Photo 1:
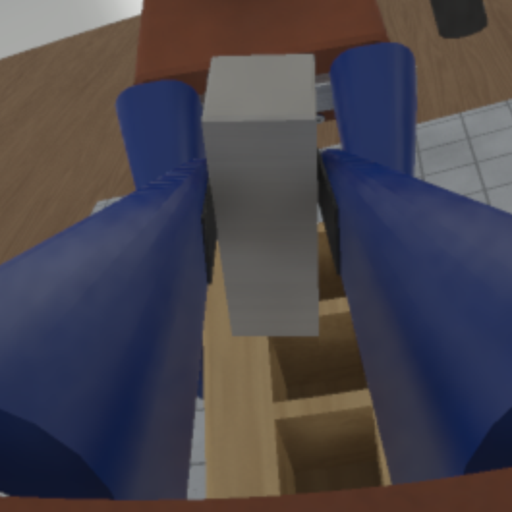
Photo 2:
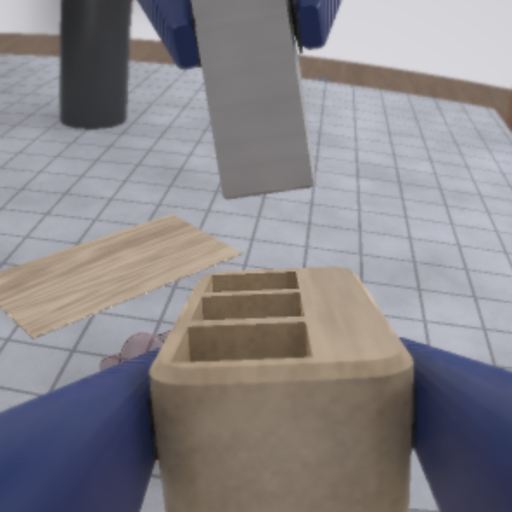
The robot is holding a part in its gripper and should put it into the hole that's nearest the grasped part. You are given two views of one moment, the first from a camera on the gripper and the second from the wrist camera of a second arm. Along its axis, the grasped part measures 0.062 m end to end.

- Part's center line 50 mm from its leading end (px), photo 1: [264, 135]

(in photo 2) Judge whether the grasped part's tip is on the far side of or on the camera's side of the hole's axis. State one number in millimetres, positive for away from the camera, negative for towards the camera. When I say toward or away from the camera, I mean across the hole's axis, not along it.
0.0
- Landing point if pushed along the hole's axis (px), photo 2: [277, 304]
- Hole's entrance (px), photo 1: [316, 355]
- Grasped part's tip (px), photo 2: [272, 188]
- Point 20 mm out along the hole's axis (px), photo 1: [306, 313]
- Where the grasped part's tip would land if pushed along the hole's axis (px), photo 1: [291, 359]
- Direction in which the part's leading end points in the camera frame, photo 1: [0.07, 0.81, 0.58]
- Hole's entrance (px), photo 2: [249, 305]
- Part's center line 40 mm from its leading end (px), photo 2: [244, 6]
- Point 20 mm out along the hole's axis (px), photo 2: [244, 216]

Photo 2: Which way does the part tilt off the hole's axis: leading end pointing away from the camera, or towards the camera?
Away

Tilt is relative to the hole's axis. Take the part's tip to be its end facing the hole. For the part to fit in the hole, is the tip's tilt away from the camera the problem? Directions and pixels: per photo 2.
Yes

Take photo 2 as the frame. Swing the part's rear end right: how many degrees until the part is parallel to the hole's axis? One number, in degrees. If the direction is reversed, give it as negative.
6

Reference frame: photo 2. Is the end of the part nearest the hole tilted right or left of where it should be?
right
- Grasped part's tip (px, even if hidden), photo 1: [276, 304]

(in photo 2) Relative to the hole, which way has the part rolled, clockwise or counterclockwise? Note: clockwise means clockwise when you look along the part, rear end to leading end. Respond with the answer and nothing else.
Clockwise

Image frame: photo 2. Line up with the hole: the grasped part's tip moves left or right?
Left
